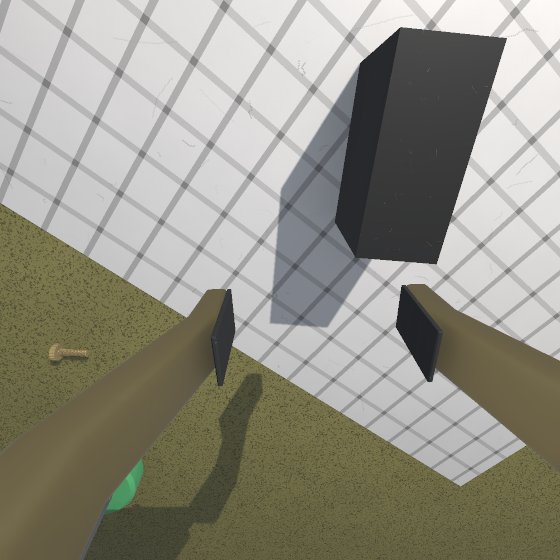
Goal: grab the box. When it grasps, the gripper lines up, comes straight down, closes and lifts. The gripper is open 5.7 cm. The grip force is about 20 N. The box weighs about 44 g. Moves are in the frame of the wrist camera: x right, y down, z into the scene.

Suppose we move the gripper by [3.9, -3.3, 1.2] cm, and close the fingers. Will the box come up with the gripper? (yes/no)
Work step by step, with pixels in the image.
Open fingertips: [338, 223] and [487, 218]
Their height above the table: 6.9 cm
Way in: clear.
Between the pads: nothing. They close 0.8 cm short of it.
Answer: no

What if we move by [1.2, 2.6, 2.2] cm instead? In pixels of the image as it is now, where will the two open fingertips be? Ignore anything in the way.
[269, 368] and [407, 365]

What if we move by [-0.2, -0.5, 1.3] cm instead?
[234, 295] and [381, 291]

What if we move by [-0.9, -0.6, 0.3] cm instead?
[210, 292] and [370, 288]

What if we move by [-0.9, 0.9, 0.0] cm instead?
[207, 336] and [372, 332]
